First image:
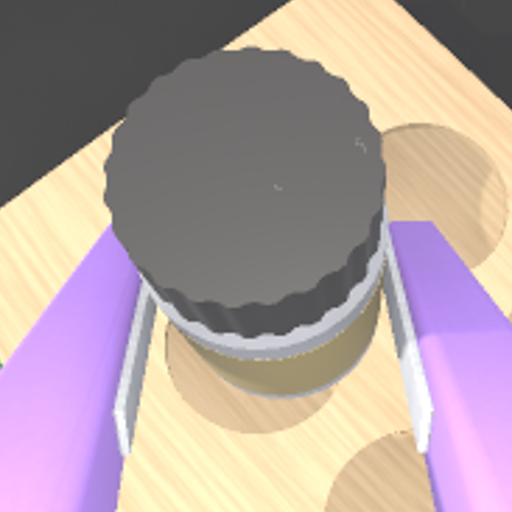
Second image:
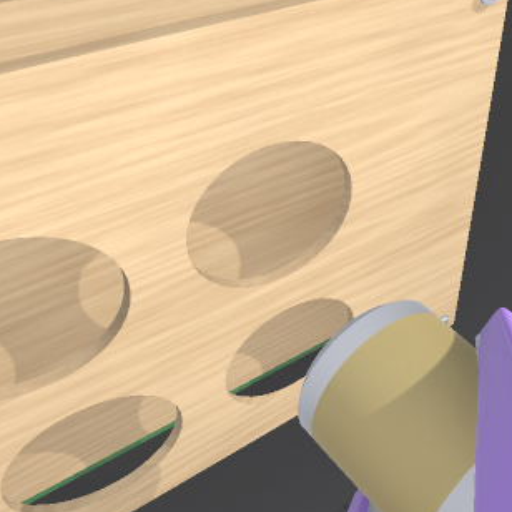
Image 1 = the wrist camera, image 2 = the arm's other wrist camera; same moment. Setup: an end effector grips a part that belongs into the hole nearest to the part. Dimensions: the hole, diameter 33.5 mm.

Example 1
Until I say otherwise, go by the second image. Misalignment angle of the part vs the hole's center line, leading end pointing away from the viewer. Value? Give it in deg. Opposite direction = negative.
1

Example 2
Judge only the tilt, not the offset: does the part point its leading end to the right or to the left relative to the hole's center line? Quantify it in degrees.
left, 5°

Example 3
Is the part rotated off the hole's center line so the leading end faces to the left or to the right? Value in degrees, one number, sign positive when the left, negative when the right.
5

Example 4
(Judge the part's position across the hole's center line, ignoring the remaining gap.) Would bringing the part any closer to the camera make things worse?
No

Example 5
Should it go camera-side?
Yes.

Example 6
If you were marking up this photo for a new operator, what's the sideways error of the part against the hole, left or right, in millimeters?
Left, 4.6 mm

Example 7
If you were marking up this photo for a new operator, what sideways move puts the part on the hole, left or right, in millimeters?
Right, 4.6 mm
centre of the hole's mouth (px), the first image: (255, 344)
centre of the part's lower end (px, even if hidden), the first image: (283, 307)
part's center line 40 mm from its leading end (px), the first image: (253, 206)
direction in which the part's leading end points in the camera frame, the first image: [0.02, 0.51, 0.86]
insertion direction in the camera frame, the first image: [-0.07, 0.48, 0.87]
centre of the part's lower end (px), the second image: (361, 361)
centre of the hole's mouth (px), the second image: (275, 218)
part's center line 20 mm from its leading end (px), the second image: (444, 441)
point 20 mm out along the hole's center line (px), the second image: (334, 286)
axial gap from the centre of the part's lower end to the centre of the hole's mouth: 34.1 mm
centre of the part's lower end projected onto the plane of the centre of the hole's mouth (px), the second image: (258, 237)
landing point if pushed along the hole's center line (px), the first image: (281, 349)
